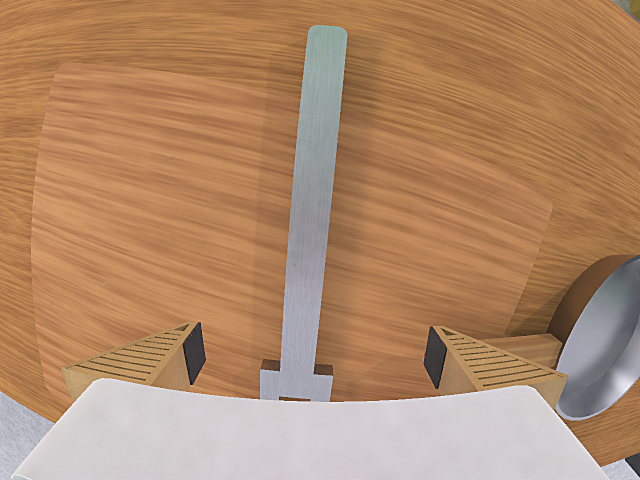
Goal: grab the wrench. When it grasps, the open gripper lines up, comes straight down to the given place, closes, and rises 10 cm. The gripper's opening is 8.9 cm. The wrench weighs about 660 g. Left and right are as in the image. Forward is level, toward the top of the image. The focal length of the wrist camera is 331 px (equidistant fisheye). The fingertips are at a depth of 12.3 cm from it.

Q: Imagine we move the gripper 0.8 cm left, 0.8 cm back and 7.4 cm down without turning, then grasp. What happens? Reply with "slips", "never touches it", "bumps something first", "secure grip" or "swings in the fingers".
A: secure grip

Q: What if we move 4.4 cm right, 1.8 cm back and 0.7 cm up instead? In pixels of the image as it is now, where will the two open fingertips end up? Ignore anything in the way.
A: [314, 393] and [515, 378]

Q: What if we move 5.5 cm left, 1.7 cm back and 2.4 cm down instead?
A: [127, 338] and [293, 353]

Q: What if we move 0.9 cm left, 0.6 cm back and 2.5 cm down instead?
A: [203, 325] and [390, 330]
